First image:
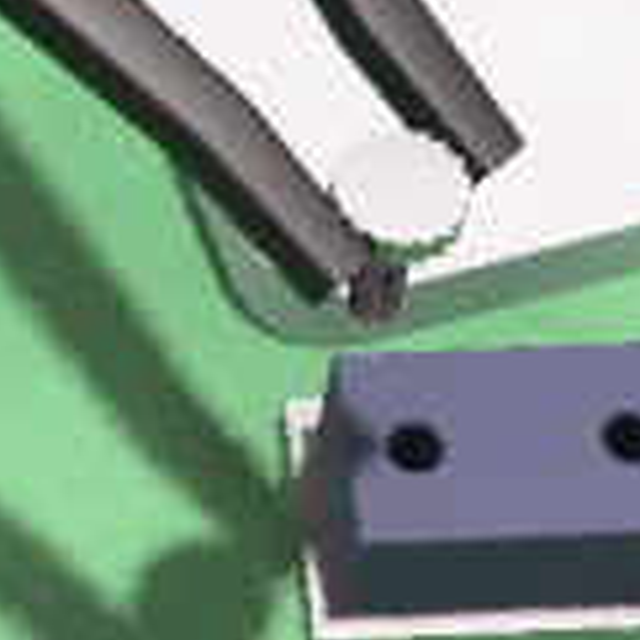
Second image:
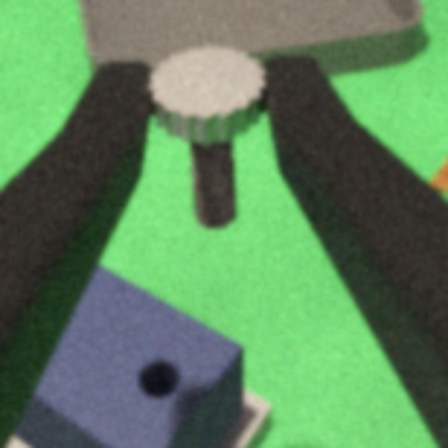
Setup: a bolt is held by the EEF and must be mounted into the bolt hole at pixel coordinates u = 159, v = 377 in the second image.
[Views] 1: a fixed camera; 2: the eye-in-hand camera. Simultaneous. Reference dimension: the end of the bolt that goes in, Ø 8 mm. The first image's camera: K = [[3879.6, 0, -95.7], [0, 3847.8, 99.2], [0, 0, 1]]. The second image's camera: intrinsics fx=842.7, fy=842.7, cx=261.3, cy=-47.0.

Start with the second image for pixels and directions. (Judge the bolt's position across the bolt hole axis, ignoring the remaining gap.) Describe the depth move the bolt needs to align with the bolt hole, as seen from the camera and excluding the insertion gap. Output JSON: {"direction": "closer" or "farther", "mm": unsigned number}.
{"direction": "farther", "mm": 5.5}

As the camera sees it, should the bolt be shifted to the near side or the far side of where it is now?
the far side
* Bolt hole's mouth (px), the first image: (415, 446)
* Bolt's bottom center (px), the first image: (371, 303)
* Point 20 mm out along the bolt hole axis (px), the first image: (432, 382)
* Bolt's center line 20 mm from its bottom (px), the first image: (391, 226)
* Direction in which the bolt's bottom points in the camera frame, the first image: [-0.04, 0.57, 0.82]
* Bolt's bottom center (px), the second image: (216, 215)
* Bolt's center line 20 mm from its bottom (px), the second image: (210, 128)
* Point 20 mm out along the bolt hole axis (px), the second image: (154, 312)
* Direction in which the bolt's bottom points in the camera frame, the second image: [0.02, 0.88, 0.47]
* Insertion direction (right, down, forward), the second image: [-0.01, 0.89, 0.46]
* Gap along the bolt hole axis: 50.6 mm
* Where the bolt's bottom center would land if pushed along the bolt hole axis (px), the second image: (220, 395)
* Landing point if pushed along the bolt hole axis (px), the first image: (332, 471)
